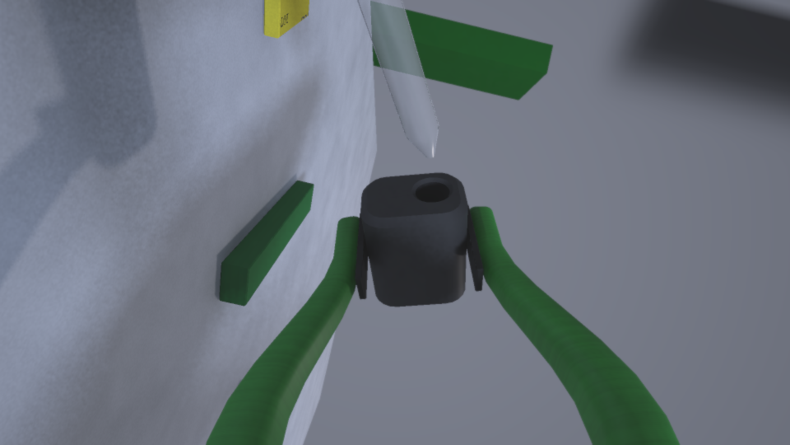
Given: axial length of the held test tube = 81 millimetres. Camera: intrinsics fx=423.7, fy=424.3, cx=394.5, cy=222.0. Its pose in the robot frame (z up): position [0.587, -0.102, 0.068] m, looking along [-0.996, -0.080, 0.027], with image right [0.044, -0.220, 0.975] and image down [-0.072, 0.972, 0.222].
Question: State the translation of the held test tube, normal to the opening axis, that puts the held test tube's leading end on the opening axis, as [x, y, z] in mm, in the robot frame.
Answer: [1.2, 1.2, 0.3]
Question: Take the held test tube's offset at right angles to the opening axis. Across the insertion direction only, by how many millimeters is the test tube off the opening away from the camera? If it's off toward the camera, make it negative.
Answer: +1.7 mm
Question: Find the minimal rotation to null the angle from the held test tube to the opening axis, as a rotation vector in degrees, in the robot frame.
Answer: [-9, -9, -2]
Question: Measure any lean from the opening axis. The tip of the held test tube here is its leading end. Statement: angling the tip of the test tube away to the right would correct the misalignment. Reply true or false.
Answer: false
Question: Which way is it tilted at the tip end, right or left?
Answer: right
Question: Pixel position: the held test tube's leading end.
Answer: (430, 155)
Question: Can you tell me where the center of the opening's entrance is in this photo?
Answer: (432, 189)
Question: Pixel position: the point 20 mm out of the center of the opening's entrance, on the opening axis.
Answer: (430, 130)
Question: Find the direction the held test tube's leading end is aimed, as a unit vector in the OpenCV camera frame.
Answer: [0.32, 0.71, 0.63]
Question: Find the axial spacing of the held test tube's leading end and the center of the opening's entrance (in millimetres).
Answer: 10.8 mm
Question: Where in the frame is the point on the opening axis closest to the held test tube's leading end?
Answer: (431, 159)
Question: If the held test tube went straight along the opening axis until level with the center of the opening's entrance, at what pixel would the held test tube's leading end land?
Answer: (431, 186)
